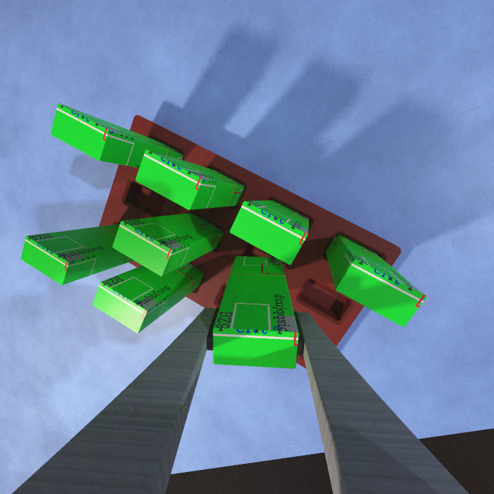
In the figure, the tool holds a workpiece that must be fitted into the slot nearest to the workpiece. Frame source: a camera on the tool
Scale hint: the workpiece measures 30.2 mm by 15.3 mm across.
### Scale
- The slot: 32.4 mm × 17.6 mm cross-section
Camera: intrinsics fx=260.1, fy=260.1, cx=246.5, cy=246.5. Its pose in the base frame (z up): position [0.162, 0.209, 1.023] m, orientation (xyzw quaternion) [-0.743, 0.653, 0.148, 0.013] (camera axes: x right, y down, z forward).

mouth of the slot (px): (260, 265)
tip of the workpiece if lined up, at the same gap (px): (256, 269)
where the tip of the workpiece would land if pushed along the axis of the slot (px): (261, 263)
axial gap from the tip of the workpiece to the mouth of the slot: 12.3 mm
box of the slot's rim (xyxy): [235, 243, 286, 286]
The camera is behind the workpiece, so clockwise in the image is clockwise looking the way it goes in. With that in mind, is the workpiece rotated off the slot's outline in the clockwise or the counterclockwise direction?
It's rotated off in the counterclockwise direction.
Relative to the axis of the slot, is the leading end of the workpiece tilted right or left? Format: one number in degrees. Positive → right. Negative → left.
-11
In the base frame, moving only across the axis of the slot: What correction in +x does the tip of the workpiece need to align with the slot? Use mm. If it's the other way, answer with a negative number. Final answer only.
-1.4
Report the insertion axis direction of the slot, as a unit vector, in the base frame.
[0.00, 0.00, -1.00]
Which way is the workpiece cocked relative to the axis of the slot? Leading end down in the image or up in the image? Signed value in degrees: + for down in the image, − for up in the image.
-5
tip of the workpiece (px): (257, 267)
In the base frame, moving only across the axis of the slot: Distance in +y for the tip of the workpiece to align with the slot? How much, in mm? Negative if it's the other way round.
0.6
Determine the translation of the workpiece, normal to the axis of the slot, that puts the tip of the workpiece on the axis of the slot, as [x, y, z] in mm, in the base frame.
[-1.4, 0.6, 0.0]
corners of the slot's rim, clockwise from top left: (245, 243), (286, 265), (274, 286), (235, 264)
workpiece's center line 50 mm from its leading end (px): (256, 303)
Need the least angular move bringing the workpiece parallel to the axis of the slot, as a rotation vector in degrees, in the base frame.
[-11, 4, 0]
